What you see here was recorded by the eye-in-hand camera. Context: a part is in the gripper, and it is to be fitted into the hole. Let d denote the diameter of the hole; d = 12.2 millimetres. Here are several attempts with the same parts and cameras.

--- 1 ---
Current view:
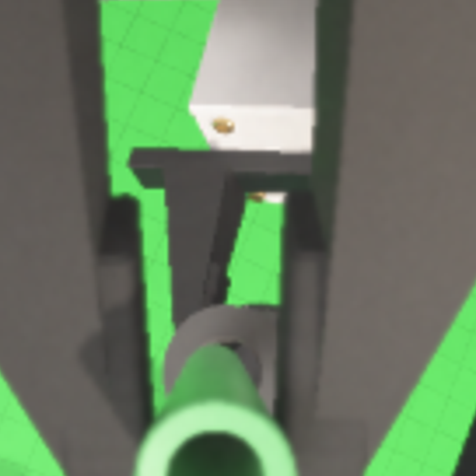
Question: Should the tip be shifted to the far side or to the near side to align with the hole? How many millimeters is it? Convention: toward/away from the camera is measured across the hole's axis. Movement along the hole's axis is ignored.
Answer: 1.7 mm to the far side

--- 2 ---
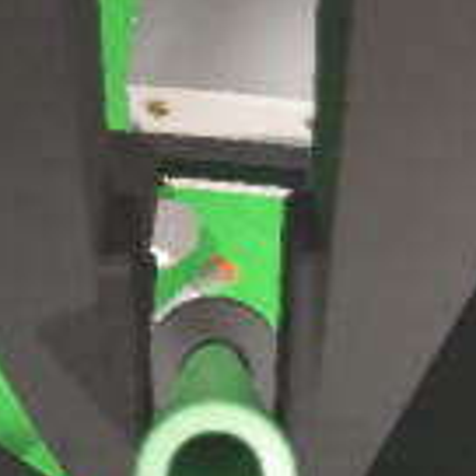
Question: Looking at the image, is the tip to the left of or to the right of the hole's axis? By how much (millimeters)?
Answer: 0.0 mm
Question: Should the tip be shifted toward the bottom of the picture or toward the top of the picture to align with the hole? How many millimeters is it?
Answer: 0.0 mm
